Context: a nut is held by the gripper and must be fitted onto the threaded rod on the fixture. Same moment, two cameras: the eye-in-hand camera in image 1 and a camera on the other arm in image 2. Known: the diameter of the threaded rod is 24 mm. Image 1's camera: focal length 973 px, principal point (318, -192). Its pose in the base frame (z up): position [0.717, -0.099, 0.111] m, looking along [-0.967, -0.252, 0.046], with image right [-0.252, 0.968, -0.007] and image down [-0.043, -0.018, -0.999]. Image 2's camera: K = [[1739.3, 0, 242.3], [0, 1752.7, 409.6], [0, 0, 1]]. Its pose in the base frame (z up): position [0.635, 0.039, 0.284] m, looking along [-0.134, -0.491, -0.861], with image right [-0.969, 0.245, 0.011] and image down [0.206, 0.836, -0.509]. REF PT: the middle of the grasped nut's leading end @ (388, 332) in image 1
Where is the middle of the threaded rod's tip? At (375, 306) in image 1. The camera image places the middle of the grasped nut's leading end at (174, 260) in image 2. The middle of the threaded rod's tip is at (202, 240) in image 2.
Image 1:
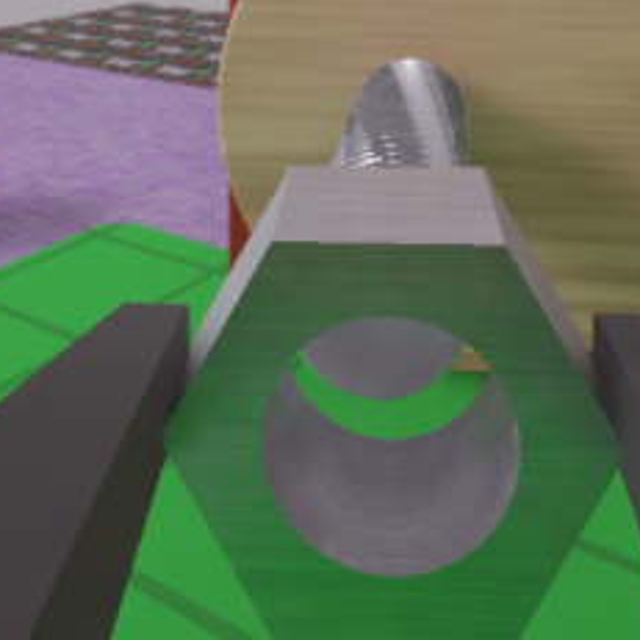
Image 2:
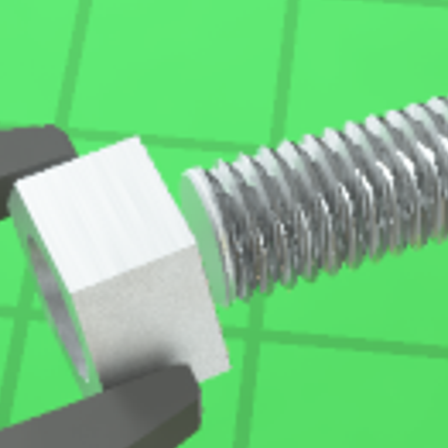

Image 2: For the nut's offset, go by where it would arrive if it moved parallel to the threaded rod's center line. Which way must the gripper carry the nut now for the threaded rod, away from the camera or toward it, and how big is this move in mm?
Away from the camera, 0.8 mm.
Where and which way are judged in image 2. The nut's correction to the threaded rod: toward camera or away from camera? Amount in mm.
Away from camera, 0.8 mm.
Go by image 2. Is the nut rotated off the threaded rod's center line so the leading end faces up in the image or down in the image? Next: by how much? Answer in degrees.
Up, 5 deg
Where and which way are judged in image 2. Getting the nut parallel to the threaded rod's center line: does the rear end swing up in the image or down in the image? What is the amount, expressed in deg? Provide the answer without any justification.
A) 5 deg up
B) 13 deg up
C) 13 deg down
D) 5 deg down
A
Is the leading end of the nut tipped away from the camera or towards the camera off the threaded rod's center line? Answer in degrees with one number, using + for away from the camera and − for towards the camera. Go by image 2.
+1
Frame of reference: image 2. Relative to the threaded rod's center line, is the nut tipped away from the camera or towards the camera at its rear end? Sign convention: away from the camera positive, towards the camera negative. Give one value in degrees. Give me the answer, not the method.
-1
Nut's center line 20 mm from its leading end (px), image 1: (389, 443)
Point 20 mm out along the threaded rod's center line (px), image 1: (357, 397)
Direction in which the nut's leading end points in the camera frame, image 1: [0.07, 0.01, 1.00]
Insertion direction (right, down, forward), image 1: [0.15, 0.04, 0.99]
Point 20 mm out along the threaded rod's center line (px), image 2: (84, 275)
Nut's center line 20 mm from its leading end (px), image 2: (59, 306)
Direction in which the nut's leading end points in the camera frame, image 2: [0.91, -0.38, 0.19]
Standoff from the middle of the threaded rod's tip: 5.4 mm
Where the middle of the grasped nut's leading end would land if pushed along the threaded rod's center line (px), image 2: (206, 251)
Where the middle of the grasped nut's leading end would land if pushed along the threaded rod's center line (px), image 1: (391, 310)
